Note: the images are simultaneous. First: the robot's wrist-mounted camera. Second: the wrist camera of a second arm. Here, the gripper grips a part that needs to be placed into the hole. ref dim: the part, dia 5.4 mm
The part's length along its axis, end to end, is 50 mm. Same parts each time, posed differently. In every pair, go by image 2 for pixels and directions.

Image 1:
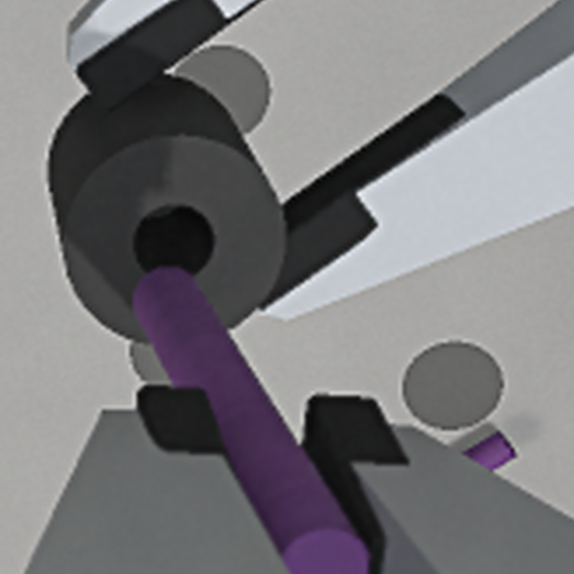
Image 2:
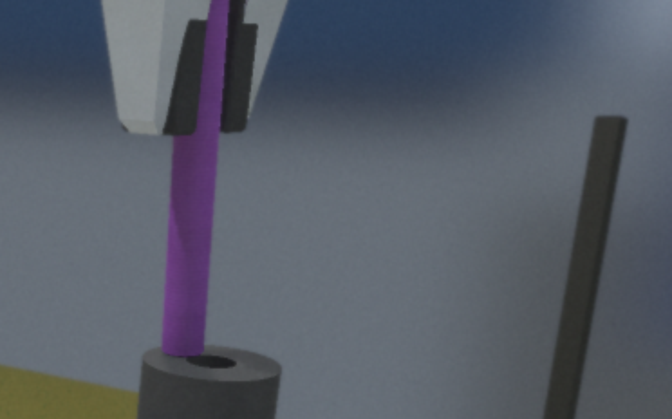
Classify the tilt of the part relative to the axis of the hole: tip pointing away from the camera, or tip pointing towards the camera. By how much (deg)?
Away, 3.7°
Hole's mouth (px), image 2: x=211, y=361
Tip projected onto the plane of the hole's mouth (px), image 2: x=182, y=354

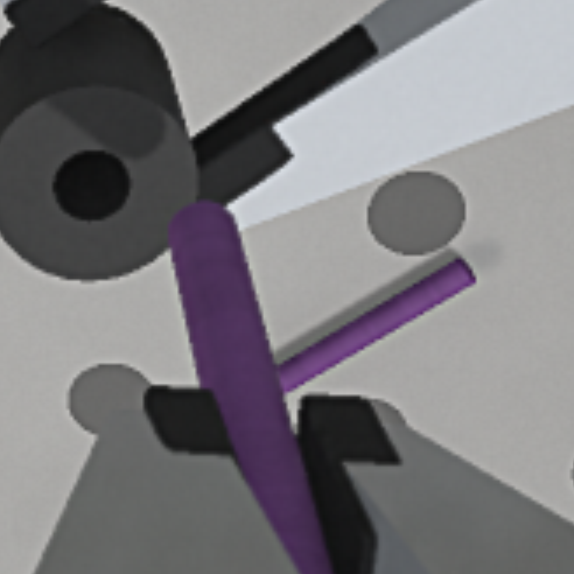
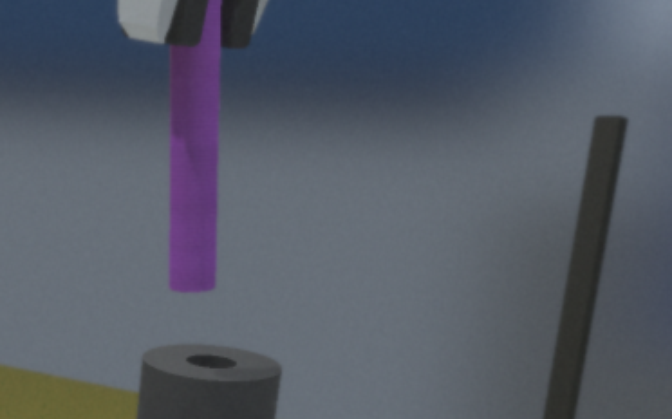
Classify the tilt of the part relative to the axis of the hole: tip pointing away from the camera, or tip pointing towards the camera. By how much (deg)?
Towards, 1.7°
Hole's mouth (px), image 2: x=211, y=361
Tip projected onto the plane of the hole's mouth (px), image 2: x=183, y=374

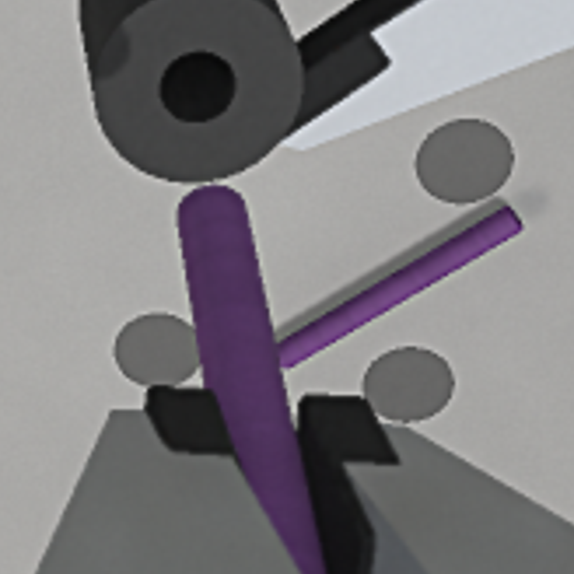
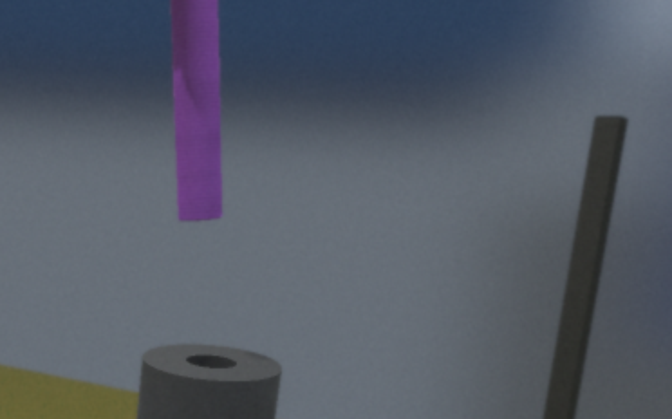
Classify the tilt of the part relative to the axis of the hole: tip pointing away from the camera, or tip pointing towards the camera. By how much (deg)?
Towards, 4.1°
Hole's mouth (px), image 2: x=211, y=361
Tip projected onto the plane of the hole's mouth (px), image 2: x=186, y=354

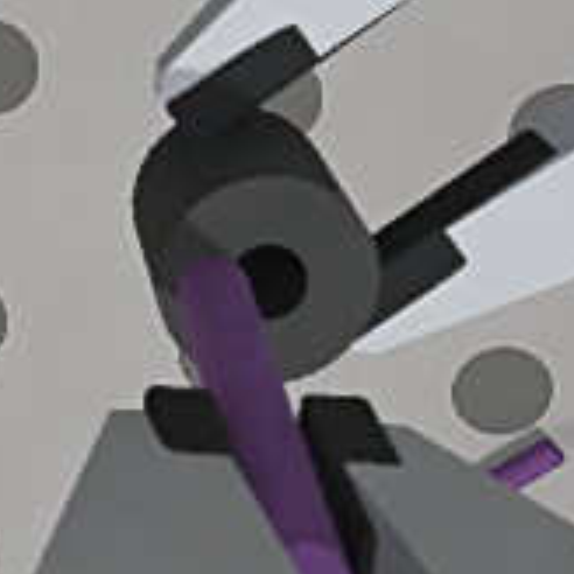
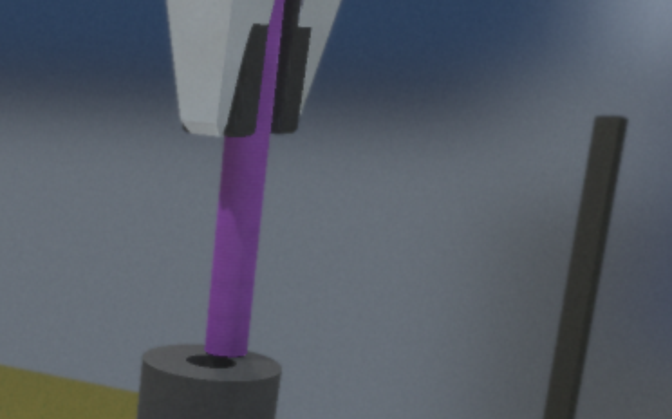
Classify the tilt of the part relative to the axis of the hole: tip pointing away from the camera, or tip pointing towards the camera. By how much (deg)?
Towards, 1.4°
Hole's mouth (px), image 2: x=211, y=361
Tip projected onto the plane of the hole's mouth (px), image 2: x=225, y=355

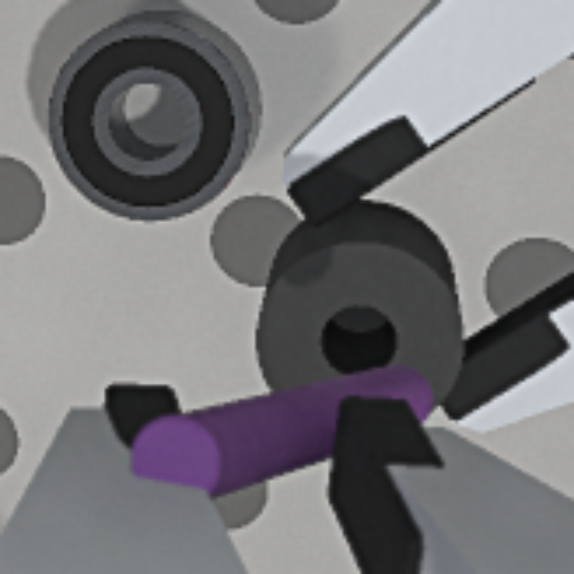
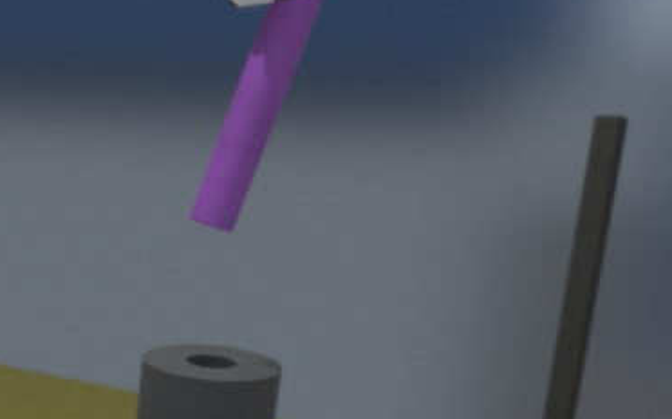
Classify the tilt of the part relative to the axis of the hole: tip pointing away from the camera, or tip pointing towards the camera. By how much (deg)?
Towards, 10.1°
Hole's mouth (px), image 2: x=211, y=361
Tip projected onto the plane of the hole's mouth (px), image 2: x=195, y=365
